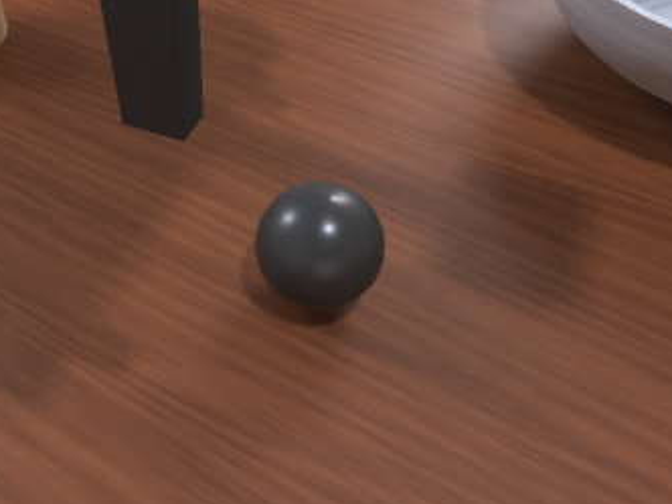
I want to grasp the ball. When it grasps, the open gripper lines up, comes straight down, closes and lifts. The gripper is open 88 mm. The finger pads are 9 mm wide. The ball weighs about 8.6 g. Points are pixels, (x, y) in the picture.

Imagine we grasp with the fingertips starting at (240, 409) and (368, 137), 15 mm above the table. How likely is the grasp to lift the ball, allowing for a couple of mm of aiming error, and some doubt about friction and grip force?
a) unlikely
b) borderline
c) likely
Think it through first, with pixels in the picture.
Way in: clear.
The fingers overlap it by 15 mm from their tips.
Width at the pads: 29 mm
Once gripped, the pads press on it head-on.
Weight: about 8.6 g
Center of mass: (319, 245), 1 mm horizontally from the middle of where it's gripped
The pads can hold that.
Answer: c
